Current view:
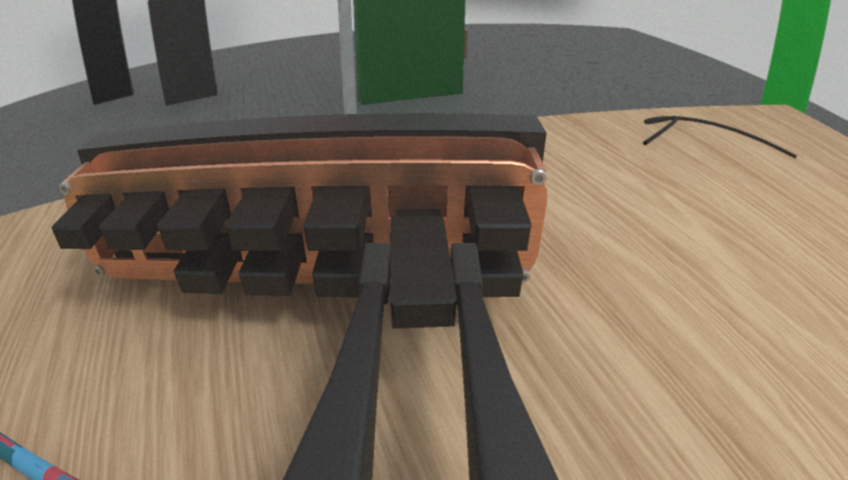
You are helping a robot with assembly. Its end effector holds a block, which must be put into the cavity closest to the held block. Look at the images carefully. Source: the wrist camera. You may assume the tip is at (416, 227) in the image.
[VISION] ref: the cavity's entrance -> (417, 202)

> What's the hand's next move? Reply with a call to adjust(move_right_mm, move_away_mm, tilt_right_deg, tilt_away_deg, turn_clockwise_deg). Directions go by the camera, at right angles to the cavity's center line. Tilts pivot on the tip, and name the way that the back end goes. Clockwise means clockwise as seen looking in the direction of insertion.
adjust(0.2, -5.4, -3, 0, 0)
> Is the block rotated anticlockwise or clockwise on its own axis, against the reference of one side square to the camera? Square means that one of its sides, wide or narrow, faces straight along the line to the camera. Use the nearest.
Clockwise
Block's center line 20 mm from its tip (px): (419, 260)
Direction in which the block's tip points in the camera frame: [-0.05, -0.57, 0.82]
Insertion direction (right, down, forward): [0.00, -0.57, 0.82]
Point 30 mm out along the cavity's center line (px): (417, 248)
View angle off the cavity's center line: 30°
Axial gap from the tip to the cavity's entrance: 9.3 mm
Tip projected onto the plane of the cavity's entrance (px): (417, 214)
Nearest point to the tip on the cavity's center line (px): (417, 215)
